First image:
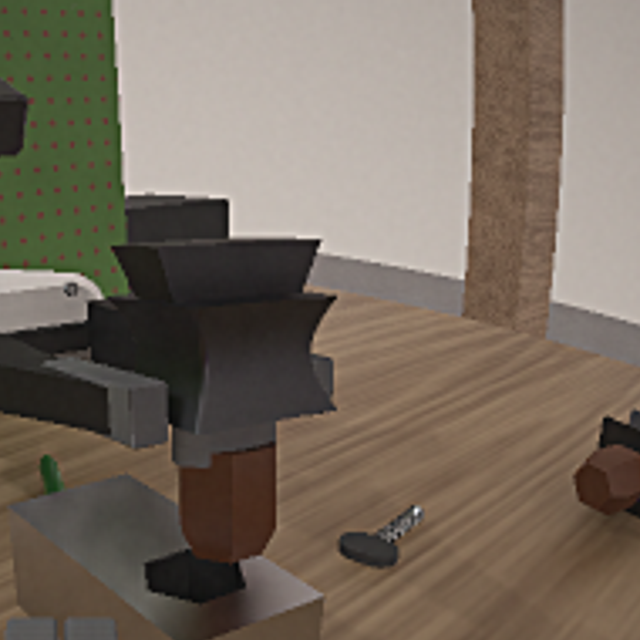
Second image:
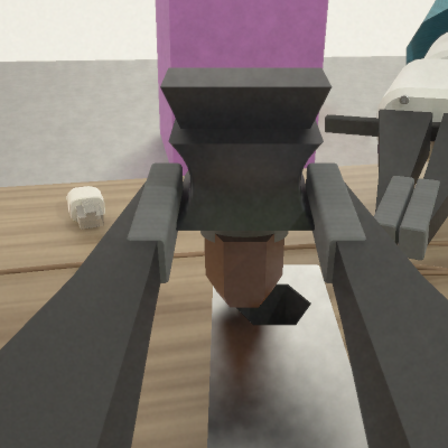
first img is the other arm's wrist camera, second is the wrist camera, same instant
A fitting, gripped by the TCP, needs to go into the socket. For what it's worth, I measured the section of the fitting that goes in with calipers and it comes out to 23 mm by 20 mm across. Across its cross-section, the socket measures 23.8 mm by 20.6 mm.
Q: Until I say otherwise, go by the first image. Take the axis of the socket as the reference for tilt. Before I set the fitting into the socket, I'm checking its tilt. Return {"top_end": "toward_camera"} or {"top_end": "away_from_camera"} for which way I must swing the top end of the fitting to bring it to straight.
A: {"top_end": "toward_camera"}
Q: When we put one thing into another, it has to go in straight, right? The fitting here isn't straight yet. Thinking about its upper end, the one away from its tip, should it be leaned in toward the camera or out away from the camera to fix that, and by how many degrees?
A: In toward the camera, 5 degrees.
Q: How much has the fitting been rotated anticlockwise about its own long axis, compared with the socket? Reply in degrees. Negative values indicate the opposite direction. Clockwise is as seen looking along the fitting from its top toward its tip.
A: -1
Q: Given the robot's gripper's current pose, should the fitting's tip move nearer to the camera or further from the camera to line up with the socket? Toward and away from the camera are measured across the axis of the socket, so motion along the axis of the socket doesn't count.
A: nearer
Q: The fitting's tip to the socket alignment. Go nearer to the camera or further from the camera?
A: nearer
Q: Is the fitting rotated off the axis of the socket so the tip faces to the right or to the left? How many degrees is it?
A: right, 2°
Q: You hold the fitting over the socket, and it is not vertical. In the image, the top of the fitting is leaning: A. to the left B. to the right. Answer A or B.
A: A
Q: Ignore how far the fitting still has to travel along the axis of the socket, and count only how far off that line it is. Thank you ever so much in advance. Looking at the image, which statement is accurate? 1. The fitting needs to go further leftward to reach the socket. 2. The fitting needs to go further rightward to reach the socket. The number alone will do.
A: 1
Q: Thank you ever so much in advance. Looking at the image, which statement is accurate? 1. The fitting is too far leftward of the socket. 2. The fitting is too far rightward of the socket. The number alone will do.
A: 2
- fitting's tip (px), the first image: (226, 548)
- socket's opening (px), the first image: (194, 574)
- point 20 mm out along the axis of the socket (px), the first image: (195, 490)
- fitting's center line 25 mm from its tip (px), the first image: (225, 438)
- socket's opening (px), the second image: (271, 303)
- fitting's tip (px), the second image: (243, 291)
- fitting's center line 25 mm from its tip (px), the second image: (244, 221)
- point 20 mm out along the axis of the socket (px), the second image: (274, 246)
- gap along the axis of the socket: 4.1 mm
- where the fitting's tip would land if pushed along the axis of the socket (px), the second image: (243, 302)
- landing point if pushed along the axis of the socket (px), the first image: (225, 564)
